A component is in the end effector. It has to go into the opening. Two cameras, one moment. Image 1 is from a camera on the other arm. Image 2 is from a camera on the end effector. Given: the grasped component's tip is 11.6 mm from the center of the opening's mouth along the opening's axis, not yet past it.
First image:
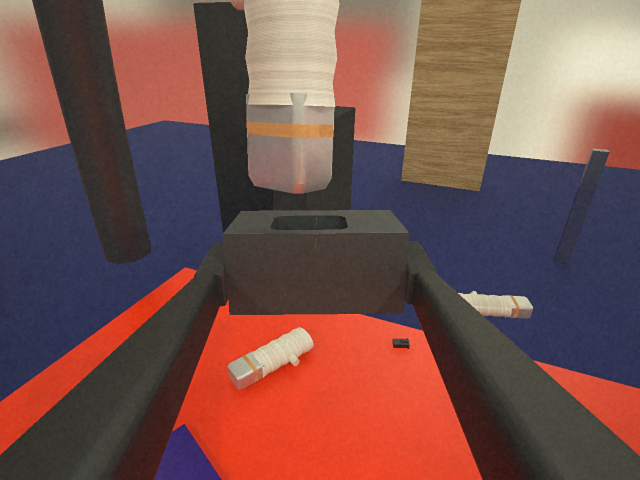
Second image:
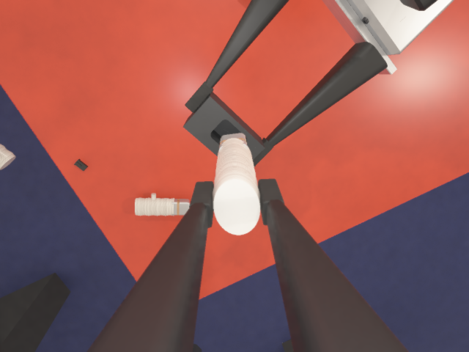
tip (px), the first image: [289, 186]
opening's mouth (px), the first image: [309, 222]
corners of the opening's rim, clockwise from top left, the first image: [275, 215], [344, 215], [349, 229], [269, 230]
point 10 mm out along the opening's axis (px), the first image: [309, 191]
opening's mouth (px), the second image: [228, 137]
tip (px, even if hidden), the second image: [234, 149]
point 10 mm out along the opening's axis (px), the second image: [229, 141]
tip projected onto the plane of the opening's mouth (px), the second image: [234, 144]
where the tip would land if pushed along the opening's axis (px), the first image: [290, 221]
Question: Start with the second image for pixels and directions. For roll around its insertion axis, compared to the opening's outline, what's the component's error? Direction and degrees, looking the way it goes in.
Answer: Clockwise 39.3°
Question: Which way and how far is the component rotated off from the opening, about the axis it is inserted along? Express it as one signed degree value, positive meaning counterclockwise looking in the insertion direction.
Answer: -39.3°
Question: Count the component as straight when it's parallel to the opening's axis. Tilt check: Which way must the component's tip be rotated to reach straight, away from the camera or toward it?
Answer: The tip must be rotated 1.8° toward the camera.
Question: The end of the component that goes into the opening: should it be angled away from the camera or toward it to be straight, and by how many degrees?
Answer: Toward the camera, 1.8°
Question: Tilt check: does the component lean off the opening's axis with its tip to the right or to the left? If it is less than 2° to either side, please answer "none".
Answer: none
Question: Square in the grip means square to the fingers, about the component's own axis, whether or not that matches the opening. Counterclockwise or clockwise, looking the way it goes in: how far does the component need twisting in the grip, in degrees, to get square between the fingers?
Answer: clockwise, 4.9 degrees
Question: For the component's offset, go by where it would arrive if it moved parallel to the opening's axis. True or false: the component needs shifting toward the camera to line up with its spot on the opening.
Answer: True
